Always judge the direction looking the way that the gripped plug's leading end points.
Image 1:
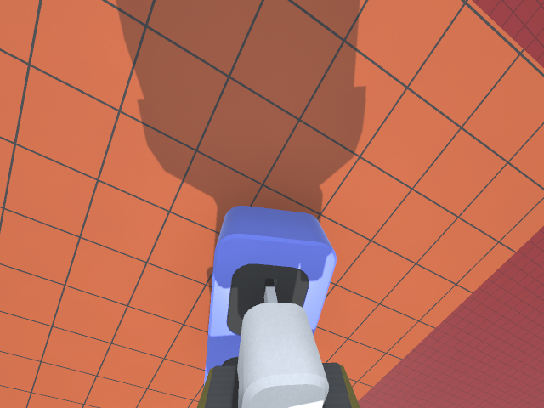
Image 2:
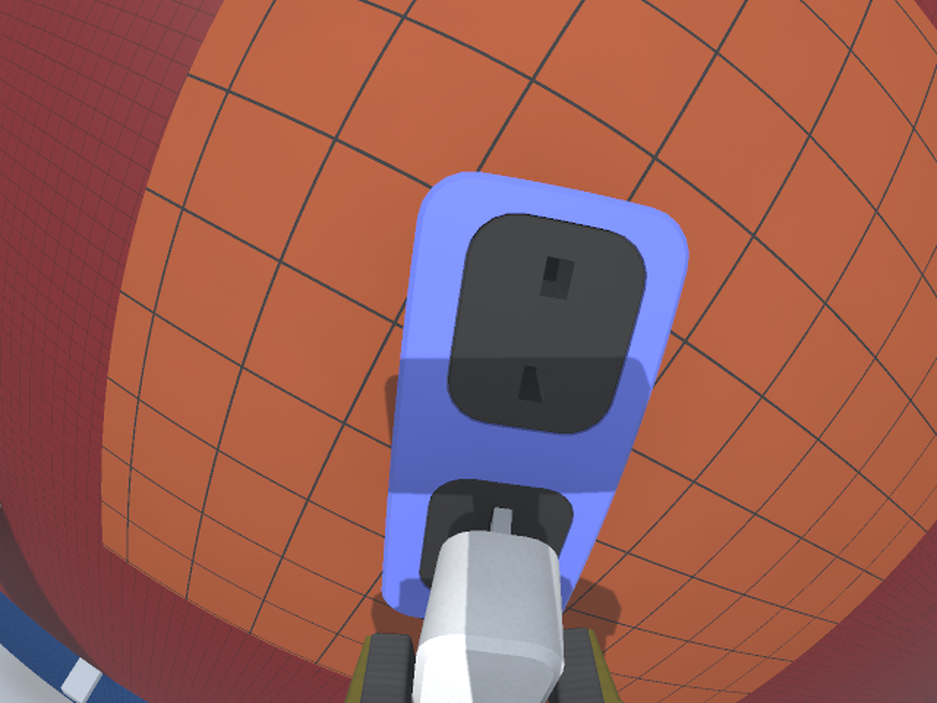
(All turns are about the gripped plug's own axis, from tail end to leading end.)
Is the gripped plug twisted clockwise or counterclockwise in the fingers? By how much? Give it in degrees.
clockwise, 9 deg
